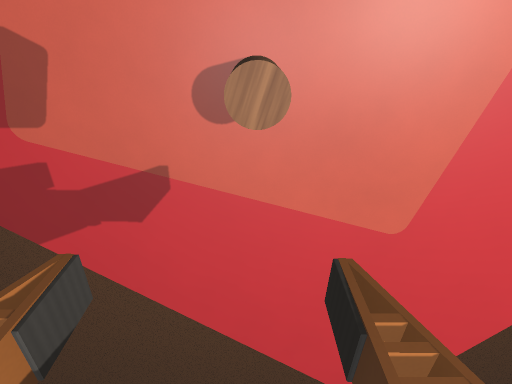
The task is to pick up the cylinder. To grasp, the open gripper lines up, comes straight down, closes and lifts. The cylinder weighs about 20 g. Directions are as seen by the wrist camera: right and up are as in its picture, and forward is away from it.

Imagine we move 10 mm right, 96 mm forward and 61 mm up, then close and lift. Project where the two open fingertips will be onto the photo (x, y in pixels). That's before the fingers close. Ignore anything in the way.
[197, 127] and [305, 130]

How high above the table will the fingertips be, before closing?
16 mm

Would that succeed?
No
